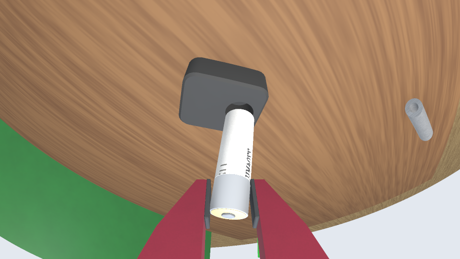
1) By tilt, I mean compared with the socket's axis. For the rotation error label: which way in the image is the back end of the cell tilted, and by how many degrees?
Left, 5°

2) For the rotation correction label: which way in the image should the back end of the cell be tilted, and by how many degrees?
Right, 5°

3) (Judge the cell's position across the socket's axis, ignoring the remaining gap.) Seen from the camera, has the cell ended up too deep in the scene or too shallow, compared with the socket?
Too shallow
